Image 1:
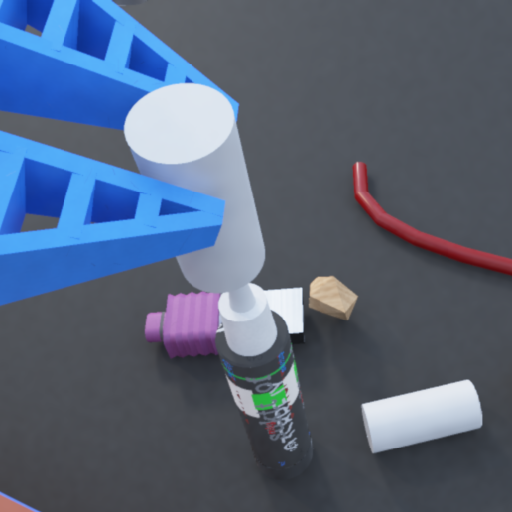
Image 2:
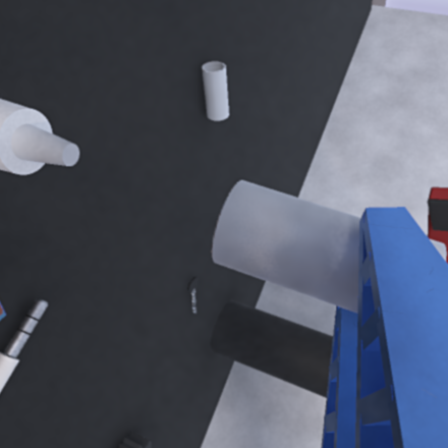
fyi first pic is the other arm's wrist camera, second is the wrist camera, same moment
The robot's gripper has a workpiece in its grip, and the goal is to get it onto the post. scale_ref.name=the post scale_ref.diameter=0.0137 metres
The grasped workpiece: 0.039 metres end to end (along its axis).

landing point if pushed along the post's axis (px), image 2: (117, 187)
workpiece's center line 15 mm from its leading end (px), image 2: (300, 245)
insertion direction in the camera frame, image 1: [0.02, 0.62, 0.78]
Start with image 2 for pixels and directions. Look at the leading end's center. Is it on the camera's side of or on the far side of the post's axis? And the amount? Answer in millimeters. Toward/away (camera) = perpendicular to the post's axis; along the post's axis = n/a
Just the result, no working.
16 mm to the far side
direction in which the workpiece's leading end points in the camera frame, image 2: [-0.93, -0.31, 0.17]
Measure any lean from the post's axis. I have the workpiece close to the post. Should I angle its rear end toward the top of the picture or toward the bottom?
Top
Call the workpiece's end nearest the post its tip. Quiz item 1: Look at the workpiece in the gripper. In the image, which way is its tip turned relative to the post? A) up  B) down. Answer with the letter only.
A
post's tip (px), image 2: (71, 154)
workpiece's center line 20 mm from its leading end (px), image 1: (203, 197)
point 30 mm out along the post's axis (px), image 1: (212, 191)
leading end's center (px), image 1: (223, 257)
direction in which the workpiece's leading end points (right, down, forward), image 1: [0.00, 0.53, 0.85]
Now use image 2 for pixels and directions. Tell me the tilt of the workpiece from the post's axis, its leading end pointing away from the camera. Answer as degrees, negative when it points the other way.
-6
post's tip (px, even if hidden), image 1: (235, 277)
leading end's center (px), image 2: (228, 221)
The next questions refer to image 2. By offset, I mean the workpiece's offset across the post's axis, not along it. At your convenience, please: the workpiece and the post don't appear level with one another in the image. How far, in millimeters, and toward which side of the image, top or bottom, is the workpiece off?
Toward the bottom, 4 mm
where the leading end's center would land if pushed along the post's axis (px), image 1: (244, 330)
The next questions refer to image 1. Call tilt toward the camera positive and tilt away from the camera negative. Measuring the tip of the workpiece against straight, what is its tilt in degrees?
-6°
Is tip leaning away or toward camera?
away
